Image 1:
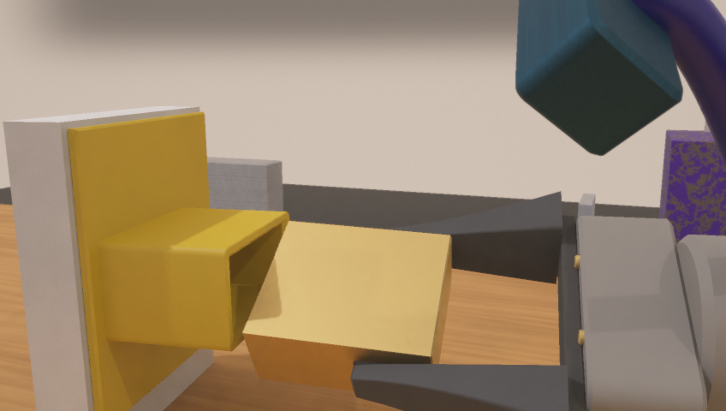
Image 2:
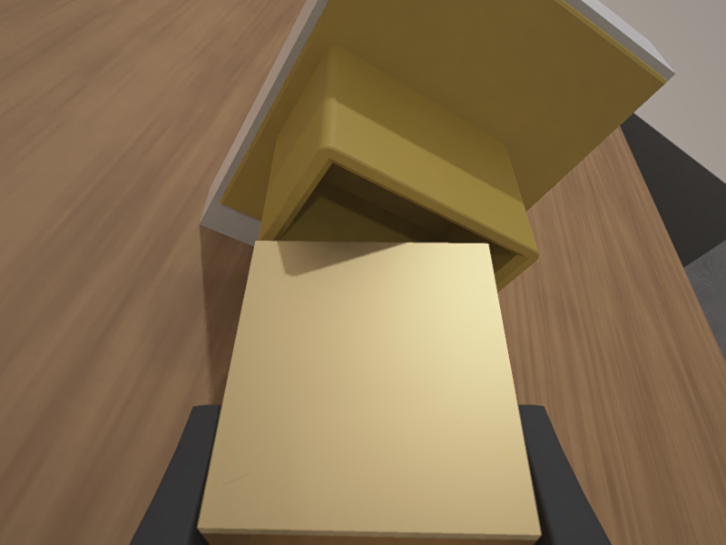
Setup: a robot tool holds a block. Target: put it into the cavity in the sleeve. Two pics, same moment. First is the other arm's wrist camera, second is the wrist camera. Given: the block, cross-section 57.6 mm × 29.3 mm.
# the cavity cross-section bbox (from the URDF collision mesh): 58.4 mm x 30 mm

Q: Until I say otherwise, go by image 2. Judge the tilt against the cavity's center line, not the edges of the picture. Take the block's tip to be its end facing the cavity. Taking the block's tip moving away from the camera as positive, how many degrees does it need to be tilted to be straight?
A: 2°
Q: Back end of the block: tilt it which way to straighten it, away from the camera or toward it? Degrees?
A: Toward the camera, 2°
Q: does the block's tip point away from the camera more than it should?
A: no
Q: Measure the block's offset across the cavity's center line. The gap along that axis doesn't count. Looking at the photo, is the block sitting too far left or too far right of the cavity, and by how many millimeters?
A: Too far left, 7.9 mm
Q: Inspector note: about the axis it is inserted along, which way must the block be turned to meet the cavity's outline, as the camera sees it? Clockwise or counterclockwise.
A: clockwise
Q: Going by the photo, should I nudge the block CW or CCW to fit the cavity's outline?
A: Nudge it 32° CW.
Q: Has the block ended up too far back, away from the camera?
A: Yes
